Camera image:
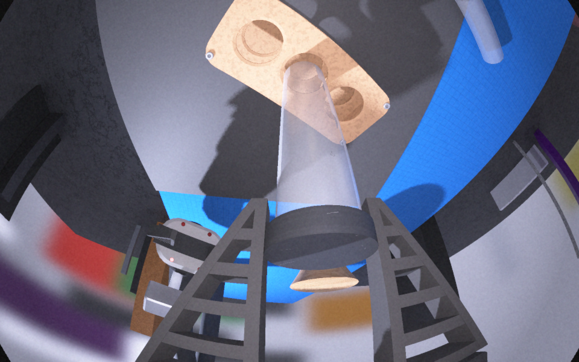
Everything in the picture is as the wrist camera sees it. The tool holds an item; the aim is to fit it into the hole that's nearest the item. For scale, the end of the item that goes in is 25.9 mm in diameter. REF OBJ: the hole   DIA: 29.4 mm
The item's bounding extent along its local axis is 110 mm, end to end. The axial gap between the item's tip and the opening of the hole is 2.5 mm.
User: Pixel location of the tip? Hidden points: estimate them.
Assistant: [303, 79]
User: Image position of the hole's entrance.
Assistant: [305, 74]
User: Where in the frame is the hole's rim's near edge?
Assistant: [302, 53]
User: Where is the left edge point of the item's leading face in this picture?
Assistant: [286, 81]
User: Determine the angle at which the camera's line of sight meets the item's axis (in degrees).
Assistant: 23
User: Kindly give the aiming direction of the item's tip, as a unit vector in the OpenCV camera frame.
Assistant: [0.00, -0.79, 0.62]
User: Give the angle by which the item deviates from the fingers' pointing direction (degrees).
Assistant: 0
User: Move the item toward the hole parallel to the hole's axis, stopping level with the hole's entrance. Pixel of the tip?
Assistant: [303, 77]
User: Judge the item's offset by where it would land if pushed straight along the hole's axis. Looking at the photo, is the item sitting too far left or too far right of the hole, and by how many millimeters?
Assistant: Too far left, 1.8 mm
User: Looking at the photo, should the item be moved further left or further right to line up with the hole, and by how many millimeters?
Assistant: Further right, 1.8 mm
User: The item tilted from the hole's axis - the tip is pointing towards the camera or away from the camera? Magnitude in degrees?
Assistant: 3° towards
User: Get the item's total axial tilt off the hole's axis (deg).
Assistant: 3
